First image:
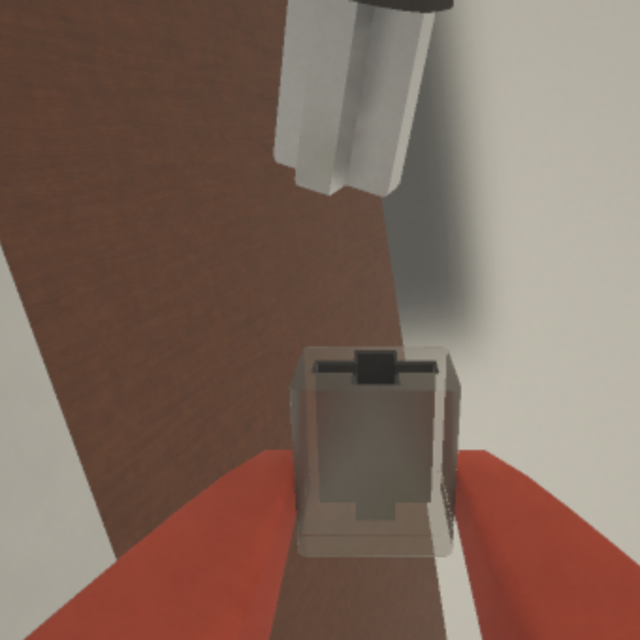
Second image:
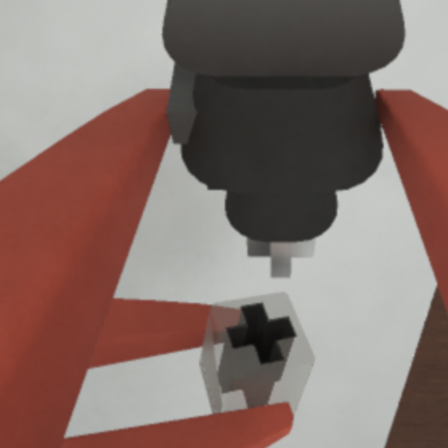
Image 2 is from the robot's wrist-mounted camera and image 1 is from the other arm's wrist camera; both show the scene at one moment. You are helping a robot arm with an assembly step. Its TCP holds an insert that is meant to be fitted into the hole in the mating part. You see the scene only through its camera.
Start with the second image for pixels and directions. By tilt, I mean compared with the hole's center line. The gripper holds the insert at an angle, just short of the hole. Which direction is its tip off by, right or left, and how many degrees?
Right, 7 degrees
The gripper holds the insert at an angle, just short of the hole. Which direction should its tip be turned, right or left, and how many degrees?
Left, 7 degrees
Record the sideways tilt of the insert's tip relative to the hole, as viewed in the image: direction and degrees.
Right, 7°
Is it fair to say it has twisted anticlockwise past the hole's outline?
No
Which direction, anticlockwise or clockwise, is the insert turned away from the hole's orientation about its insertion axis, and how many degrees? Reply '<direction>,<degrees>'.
clockwise,18
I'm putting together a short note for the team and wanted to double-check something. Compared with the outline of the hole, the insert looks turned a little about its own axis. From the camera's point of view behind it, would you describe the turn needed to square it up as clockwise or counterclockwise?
Counterclockwise
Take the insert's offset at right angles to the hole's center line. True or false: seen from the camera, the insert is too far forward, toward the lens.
False
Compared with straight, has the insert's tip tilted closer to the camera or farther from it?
Farther from the camera.
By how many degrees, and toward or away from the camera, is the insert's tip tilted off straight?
18 degrees, away from the camera.
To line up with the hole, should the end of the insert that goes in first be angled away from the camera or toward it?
toward
